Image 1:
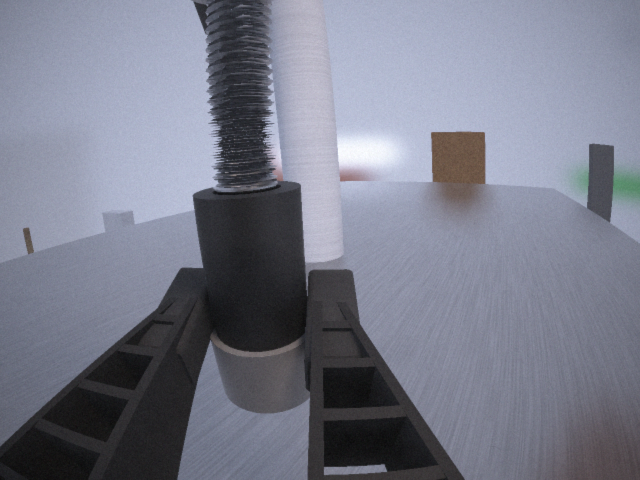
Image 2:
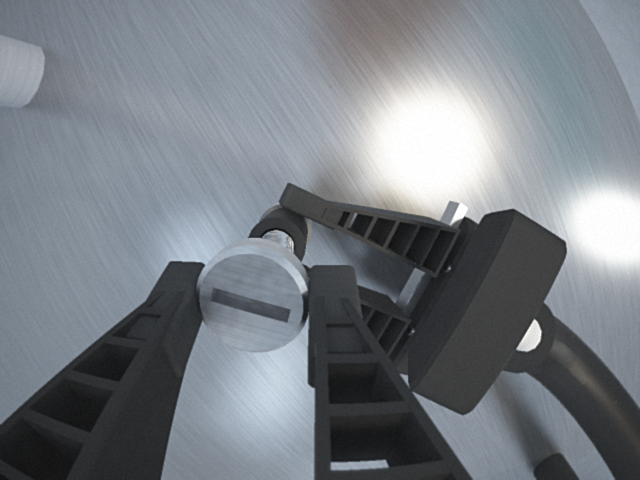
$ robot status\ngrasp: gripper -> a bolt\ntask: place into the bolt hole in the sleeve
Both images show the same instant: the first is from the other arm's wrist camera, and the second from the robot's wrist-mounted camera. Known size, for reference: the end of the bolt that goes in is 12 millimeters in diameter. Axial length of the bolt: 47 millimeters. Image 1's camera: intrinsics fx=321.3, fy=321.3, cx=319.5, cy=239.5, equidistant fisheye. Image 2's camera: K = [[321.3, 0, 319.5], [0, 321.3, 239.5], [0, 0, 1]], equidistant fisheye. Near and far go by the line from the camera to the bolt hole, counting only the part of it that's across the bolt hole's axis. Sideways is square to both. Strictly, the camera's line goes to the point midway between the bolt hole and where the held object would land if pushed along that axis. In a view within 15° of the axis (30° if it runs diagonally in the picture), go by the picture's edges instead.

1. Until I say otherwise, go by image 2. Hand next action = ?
It's lined up and straight, so slide it straight in.
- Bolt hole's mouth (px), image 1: [246, 188]
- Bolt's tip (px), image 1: [245, 187]
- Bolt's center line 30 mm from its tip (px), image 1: [238, 25]
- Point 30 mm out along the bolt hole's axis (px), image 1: [238, 27]
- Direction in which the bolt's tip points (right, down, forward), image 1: [0.03, 0.95, 0.32]
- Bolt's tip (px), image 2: [276, 247]
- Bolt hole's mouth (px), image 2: [276, 246]
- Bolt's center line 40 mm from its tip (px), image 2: [256, 291]
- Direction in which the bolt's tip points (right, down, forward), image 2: [-0.02, -0.21, 0.98]
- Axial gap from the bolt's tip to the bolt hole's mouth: 0 mm
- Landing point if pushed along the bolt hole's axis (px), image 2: [276, 247]
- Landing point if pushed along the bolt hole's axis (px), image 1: [246, 188]
